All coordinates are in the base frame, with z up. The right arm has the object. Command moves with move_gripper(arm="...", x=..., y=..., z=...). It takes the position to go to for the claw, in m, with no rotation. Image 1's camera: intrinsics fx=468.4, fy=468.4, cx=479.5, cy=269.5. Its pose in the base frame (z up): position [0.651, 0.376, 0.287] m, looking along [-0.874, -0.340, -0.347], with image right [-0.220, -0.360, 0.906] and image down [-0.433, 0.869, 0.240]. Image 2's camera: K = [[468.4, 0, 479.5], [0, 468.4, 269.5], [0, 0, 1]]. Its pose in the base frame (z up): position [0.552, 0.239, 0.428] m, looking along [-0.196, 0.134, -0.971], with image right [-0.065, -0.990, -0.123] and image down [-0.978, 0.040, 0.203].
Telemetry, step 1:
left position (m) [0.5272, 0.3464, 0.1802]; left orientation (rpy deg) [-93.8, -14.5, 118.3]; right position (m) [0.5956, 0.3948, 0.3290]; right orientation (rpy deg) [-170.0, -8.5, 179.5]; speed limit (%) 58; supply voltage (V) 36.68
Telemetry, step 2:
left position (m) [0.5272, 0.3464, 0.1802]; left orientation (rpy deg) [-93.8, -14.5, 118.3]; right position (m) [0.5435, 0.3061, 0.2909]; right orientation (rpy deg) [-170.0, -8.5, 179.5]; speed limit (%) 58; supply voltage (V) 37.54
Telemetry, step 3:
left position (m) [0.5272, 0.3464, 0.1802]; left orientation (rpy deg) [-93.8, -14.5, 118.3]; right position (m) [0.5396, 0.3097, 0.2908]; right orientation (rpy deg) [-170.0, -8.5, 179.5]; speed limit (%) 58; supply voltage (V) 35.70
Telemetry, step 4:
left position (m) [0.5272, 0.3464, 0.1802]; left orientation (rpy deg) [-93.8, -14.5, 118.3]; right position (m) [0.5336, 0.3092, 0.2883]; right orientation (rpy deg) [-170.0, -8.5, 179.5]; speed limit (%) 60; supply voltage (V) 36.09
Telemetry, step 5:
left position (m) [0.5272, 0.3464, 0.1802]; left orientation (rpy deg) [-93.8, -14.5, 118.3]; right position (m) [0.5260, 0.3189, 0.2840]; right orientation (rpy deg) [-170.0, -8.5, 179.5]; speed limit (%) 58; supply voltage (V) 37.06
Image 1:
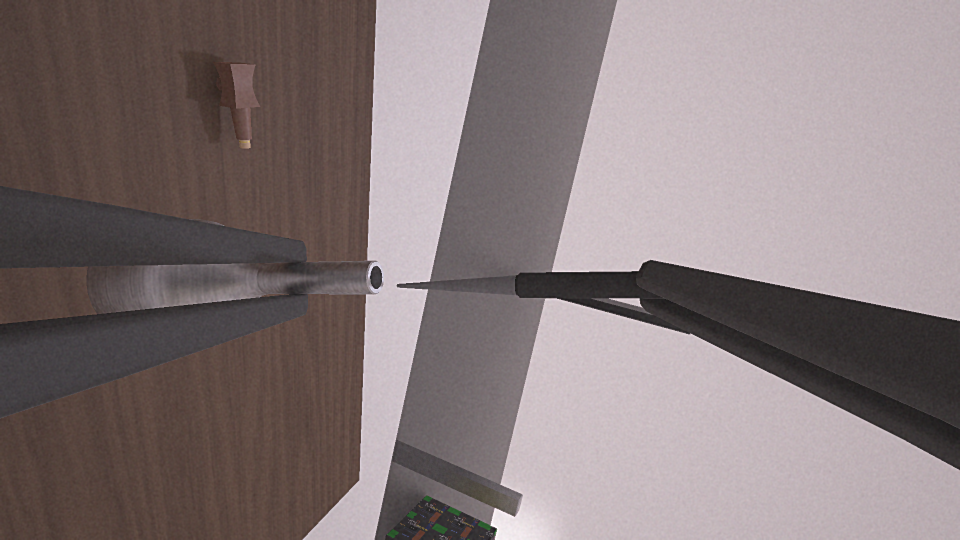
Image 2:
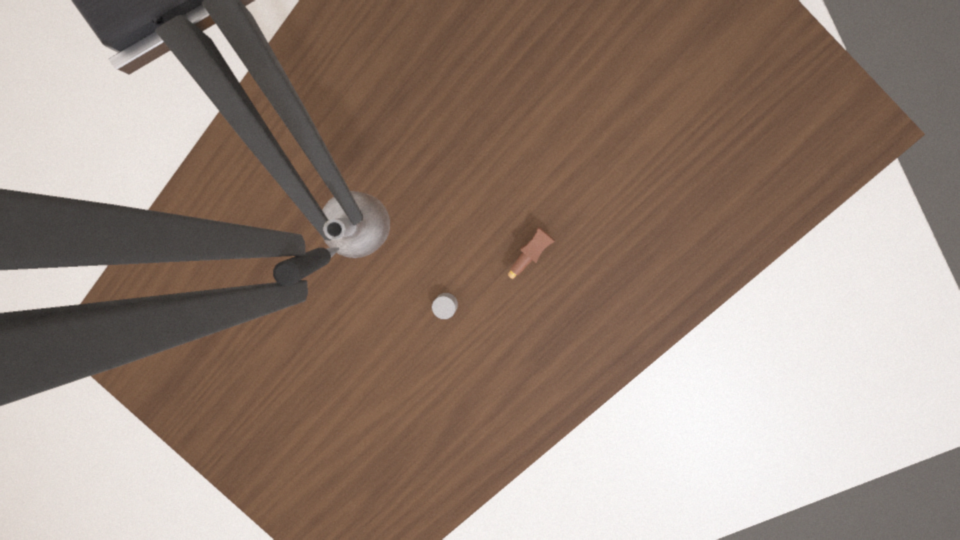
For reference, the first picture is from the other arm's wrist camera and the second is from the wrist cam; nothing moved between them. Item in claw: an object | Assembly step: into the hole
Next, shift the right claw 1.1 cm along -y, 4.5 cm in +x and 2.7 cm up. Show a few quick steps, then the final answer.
Now at [0.5260, 0.3189, 0.2840]
Move by [0.0450, -0.0110, 0.0270]
x: 0.5260 + 0.0450 = 0.5710
y: 0.3189 - 0.0110 = 0.3079
z: 0.2840 + 0.0270 = 0.3110
=> move_gripper(arm="right", x=0.5710, y=0.3079, z=0.3110)

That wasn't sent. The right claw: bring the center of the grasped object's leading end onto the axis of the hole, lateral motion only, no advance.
move_gripper(arm="right", x=0.5353, y=0.3203, z=0.2838)

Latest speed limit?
58%
